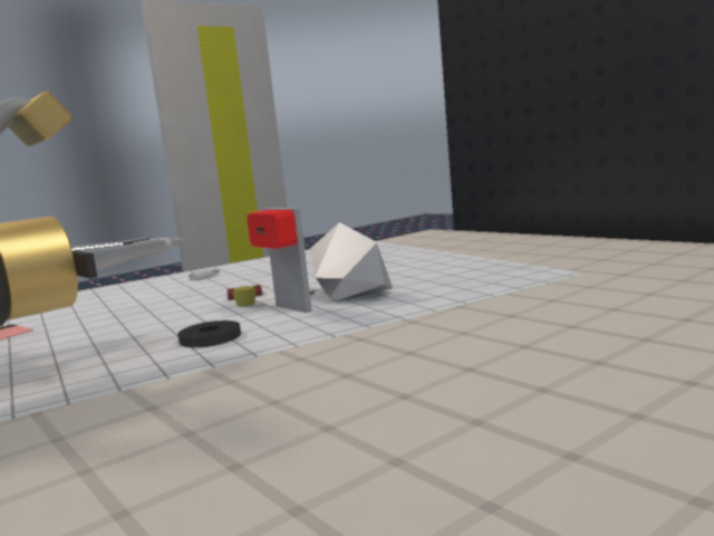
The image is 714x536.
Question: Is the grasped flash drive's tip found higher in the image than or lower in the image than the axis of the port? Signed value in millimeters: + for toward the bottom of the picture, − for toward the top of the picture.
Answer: -3.9
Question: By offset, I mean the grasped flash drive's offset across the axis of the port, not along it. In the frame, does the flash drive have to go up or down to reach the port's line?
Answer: It has to go down in the frame.
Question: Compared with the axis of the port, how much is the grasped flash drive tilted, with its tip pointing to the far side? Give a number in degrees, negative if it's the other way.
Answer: 0
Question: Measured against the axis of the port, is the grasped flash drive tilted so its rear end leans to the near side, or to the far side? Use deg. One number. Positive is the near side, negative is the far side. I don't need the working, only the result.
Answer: 0
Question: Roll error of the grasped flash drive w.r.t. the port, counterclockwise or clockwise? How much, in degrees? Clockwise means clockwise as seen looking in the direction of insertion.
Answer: Unclear from this view: somewhere between 19° clockwise and 16° counterclockwise. A closer look or another angle would help.
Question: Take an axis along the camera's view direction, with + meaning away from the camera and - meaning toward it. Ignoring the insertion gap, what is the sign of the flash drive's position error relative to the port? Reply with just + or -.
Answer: -
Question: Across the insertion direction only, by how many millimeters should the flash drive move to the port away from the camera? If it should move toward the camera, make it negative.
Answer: +7.5 mm
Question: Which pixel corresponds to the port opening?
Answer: [260, 230]
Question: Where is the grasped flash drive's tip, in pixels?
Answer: [180, 240]
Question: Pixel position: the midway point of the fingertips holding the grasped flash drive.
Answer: [155, 244]
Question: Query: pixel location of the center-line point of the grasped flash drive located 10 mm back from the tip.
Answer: [168, 242]
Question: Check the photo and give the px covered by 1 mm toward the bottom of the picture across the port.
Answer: 1.1
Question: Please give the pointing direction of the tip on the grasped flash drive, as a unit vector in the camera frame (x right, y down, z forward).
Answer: [0.76, -0.20, 0.62]
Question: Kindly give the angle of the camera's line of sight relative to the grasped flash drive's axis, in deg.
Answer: 65°
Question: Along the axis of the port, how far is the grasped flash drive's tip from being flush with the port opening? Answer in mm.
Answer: 80.4 mm
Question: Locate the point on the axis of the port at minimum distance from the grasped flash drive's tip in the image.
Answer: [177, 246]
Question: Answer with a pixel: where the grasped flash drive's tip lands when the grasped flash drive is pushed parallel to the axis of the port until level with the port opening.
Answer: [264, 225]
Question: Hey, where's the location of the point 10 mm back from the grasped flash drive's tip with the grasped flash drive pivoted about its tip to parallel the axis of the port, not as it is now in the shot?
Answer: [168, 242]
